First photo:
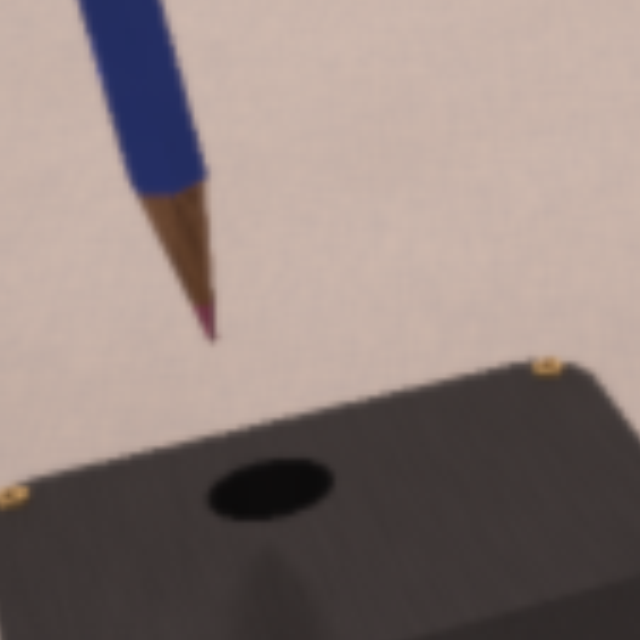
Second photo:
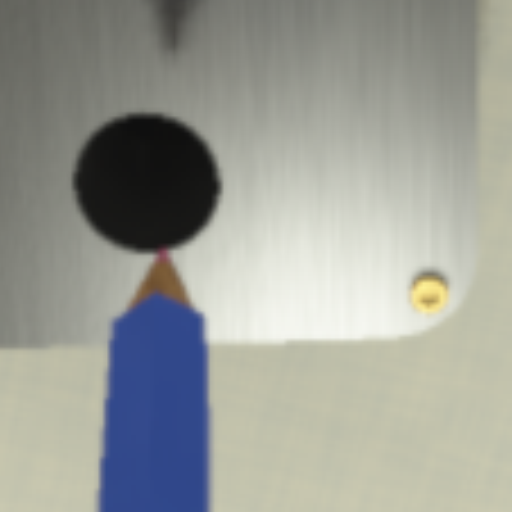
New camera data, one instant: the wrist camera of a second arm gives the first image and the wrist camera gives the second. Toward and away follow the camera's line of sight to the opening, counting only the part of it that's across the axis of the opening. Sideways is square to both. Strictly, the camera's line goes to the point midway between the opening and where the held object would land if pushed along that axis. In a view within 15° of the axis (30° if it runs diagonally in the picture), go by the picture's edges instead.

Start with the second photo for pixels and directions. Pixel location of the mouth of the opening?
x=147, y=184
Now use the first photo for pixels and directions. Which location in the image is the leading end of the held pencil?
x=212, y=340
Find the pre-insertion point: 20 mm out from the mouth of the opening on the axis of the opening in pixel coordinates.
x=245, y=358
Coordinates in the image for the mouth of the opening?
x=270, y=489
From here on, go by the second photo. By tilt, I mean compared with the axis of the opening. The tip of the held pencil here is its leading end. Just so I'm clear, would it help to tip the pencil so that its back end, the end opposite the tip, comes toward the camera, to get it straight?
No
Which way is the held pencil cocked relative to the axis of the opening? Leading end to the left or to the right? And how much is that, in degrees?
Left, 3.0 degrees
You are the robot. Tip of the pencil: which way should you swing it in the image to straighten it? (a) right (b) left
a
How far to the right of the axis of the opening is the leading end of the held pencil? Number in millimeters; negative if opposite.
3.1
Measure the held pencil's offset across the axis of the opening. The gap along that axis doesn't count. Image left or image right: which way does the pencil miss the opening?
Image right
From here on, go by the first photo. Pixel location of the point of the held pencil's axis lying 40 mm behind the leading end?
x=134, y=55
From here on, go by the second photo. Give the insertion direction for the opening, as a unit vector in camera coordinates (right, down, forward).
[0.06, -0.53, 0.84]
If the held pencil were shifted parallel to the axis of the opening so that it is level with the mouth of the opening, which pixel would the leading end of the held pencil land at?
x=178, y=169
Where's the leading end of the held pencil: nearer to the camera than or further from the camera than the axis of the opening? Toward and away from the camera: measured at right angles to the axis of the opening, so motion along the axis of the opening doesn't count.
Nearer
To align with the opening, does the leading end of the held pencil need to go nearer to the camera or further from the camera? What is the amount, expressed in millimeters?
Further, 2.4 mm
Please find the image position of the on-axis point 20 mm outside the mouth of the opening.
x=132, y=253
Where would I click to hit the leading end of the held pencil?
x=163, y=253
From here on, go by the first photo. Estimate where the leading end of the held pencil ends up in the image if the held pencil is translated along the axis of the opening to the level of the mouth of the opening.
x=245, y=501
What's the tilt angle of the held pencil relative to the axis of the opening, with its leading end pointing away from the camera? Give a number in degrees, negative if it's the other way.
1.5
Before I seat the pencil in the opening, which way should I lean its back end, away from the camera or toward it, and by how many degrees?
Away from the camera, by 1.5 degrees.
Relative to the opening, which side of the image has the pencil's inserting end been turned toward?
Right
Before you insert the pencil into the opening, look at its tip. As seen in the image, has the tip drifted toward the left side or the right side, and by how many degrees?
The right side, 3.2 degrees
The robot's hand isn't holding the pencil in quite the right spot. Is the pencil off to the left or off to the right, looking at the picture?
It's off to the left.
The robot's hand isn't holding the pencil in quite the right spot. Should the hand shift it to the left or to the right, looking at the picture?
It should shift it to the right.
